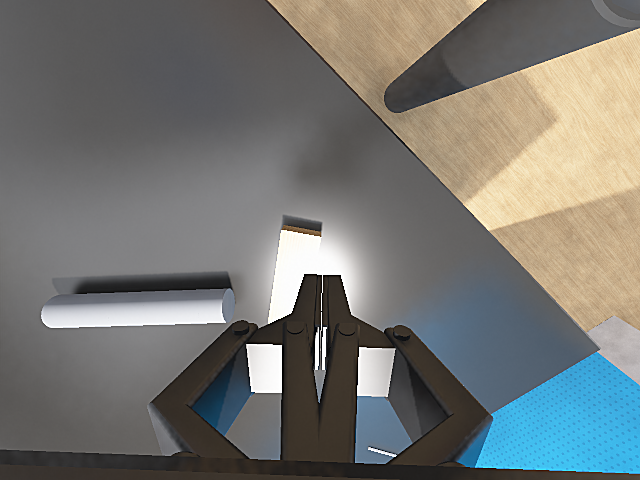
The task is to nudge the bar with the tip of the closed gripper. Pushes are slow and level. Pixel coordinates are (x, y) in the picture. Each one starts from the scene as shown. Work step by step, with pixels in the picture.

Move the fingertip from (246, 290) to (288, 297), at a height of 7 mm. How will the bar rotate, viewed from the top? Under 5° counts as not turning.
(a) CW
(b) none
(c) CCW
Center of mass: (293, 282)
Looking along the push, its line passes 20 mm right of the center of mass.
Pushing on the right turns it counterclockwise.
Answer: c

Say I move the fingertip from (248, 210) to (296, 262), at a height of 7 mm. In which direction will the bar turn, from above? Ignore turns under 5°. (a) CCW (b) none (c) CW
Center of mass: (293, 282)
Looking along the push, its line passes 18 mm left of the center of mass.
Pushing on the left turns it clockwise.
Answer: c

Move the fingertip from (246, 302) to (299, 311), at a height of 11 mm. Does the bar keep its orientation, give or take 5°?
Center of mass: (293, 282)
Looking along the push, its line passes 33 mm right of the center of mass.
Pushing on the right turns it counterclockwise.
Answer: No.

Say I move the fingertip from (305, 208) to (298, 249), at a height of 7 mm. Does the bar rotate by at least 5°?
Center of mass: (293, 282)
The line of the push goes through the center of mass.
That leaves almost no lever to turn it.
Answer: No

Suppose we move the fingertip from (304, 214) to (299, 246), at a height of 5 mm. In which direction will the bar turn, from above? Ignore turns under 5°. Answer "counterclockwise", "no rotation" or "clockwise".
Center of mass: (293, 282)
The line of the push goes through the center of mass.
That leaves almost no lever to turn it.
Answer: no rotation

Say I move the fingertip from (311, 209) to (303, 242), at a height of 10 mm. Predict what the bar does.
Center of mass: (293, 282)
The line of the push goes through the center of mass.
That leaves almost no lever to turn it.
Answer: It slides along with almost no turn.

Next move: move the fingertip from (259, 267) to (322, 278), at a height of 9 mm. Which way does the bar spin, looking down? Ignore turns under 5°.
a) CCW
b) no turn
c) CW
Center of mass: (293, 282)
Looking along the push, its line passes 12 mm left of the center of mass.
Pushing on the left turns it clockwise.
Answer: c

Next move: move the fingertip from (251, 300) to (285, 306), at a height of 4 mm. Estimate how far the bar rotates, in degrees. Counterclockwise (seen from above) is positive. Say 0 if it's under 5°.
Center of mass: (293, 282)
Looking along the push, its line passes 34 mm right of the center of mass.
Pushing on the right turns it counterclockwise.
Answer: 21
